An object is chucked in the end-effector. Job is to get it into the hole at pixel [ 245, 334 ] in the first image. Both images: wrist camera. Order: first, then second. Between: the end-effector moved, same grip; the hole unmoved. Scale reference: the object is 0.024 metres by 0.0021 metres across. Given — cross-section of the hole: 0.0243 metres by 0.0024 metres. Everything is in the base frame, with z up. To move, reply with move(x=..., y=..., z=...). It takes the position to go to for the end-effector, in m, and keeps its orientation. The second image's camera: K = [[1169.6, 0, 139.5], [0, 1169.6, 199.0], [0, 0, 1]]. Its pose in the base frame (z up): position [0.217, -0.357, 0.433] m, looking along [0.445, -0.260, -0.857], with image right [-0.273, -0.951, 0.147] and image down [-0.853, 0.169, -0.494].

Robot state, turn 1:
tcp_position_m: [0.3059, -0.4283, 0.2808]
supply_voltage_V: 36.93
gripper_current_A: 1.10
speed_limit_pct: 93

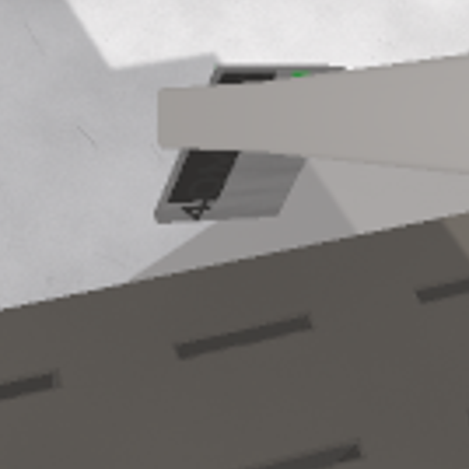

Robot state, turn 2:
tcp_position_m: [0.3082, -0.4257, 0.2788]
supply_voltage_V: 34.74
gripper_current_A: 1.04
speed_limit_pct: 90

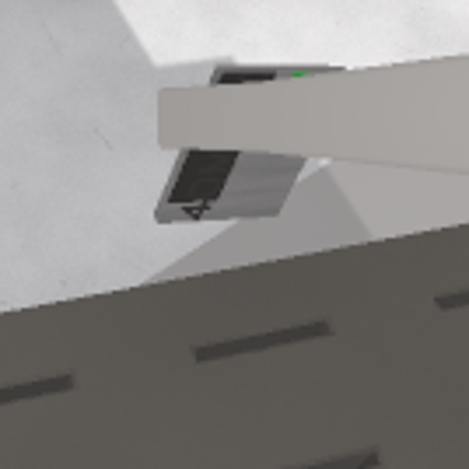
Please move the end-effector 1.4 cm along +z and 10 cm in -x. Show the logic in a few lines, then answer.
Now at [0.3082, -0.4257, 0.2788]
Move by [-0.1000, 0.0000, 0.0140]
x: 0.3082 - 0.1000 = 0.2082
y: -0.4257 + 0.0000 = -0.4257
z: 0.2788 + 0.0140 = 0.2928
Answer: move(x=0.2082, y=-0.4257, z=0.2928)
